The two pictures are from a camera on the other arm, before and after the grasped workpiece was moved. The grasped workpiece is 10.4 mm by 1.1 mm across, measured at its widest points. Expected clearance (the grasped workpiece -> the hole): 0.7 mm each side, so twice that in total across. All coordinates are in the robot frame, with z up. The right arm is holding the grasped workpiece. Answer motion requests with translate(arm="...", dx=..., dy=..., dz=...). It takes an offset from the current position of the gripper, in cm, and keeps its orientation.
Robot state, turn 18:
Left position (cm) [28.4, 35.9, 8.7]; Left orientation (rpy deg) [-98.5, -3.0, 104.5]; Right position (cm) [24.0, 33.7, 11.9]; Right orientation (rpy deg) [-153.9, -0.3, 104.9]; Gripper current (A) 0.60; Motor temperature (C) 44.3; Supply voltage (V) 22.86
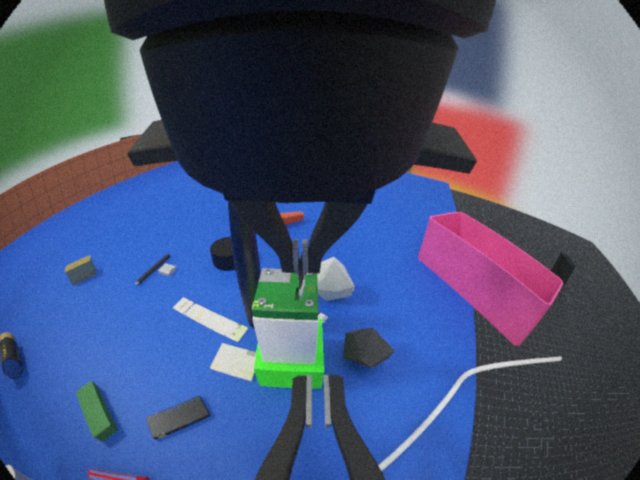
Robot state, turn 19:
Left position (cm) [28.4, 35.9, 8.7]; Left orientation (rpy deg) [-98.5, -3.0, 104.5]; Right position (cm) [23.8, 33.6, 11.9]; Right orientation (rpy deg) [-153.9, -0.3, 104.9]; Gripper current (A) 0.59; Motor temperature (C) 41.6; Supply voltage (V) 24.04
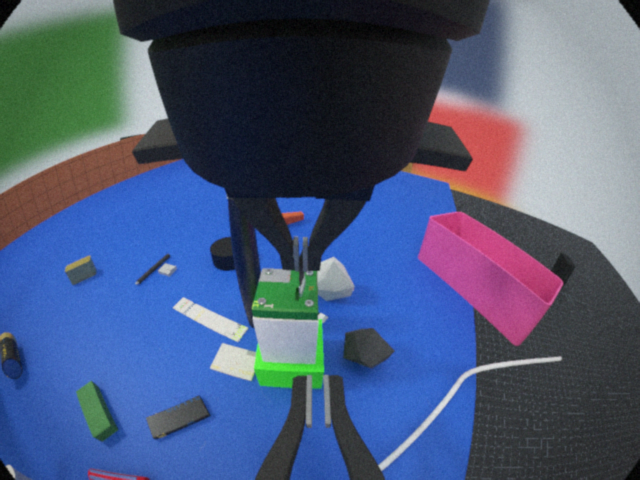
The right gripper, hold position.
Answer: translate(arm="right", dx=0.0, dy=0.0, dz=0.0)
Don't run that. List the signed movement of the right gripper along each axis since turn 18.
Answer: [-0.2, -0.1, 0.0]
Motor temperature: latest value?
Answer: 41.6 C
